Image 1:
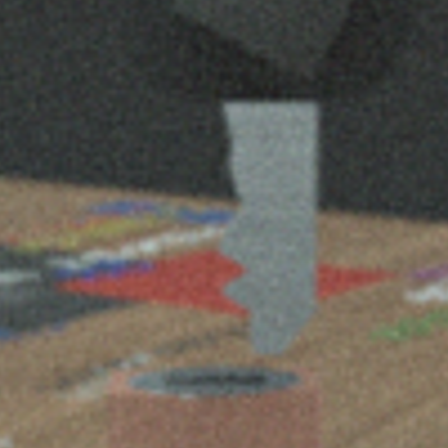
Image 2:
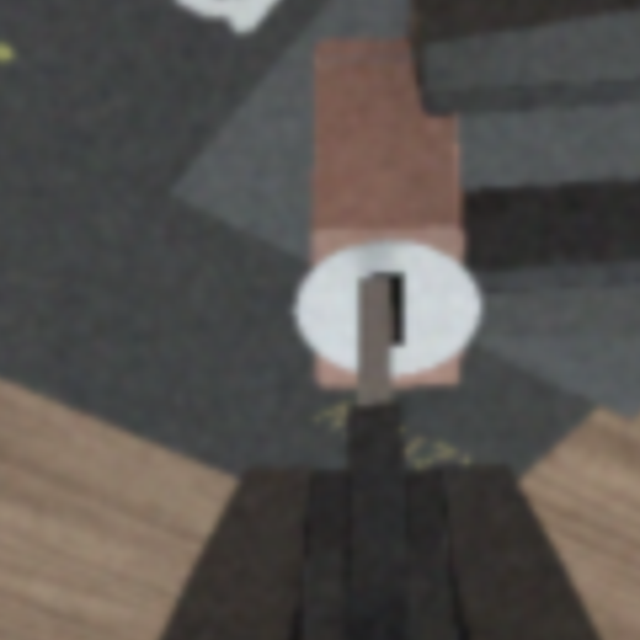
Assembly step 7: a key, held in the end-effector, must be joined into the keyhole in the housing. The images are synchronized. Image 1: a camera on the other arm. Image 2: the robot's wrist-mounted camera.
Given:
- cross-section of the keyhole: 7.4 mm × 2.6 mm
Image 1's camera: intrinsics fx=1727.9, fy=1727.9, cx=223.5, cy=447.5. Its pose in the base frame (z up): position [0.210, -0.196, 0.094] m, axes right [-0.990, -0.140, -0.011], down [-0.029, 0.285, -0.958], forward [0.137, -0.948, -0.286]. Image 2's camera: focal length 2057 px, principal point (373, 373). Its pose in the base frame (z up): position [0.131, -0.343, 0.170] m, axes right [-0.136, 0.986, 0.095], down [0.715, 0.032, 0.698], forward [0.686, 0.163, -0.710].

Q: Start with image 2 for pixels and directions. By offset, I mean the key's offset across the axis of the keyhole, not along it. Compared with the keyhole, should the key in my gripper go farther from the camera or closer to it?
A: It should go farther from the camera.
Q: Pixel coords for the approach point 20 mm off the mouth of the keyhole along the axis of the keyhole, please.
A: (393, 520)
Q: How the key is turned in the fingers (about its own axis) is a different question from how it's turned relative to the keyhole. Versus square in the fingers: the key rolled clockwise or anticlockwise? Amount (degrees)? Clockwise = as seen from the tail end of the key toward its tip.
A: 0 deg
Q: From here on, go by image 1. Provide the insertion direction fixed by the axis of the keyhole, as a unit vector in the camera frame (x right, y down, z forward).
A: [0.01, 0.98, 0.20]
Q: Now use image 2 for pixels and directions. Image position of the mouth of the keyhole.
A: (388, 310)
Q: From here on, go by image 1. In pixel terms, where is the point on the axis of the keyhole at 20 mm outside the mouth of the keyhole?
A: (211, 104)
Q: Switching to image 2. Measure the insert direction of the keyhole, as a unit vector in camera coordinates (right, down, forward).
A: [-0.01, -0.70, 0.71]
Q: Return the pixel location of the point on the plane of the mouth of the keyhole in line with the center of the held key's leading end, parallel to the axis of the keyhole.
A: (373, 269)
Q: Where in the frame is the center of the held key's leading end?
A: (373, 288)
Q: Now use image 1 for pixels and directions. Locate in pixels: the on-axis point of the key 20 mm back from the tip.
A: (265, 74)
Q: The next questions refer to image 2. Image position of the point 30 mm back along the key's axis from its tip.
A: (378, 629)
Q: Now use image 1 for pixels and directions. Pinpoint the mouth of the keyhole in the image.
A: (214, 380)
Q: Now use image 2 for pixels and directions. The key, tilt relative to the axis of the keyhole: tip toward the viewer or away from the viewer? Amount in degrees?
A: 0 deg
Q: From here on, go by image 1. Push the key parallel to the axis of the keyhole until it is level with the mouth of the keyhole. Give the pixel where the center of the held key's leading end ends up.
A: (267, 377)
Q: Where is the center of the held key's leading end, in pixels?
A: (266, 351)
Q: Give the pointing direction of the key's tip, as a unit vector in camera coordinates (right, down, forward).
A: [0.01, 0.98, 0.20]
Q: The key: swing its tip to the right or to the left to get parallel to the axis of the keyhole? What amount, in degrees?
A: 0 deg
